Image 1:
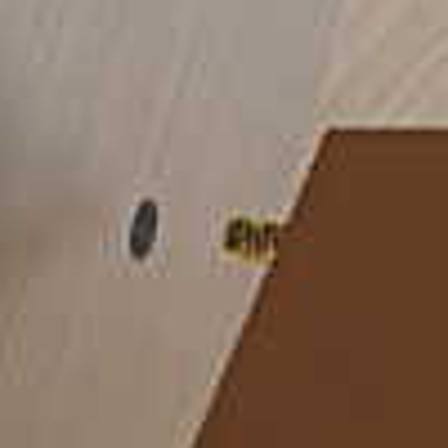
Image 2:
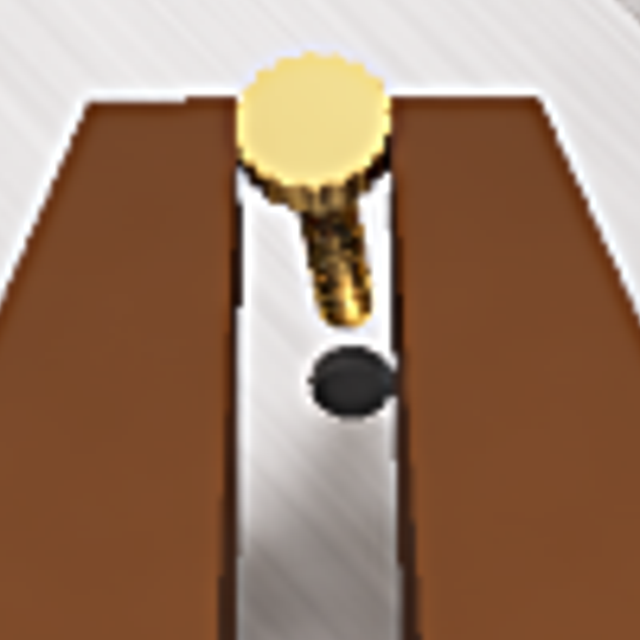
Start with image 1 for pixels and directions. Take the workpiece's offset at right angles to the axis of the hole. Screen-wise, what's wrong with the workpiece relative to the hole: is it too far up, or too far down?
It's too far up on the screen.
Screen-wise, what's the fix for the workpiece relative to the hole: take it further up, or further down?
Take it further down on the screen.
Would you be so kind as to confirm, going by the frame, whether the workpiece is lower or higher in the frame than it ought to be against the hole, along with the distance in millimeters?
Higher, 0.8 mm
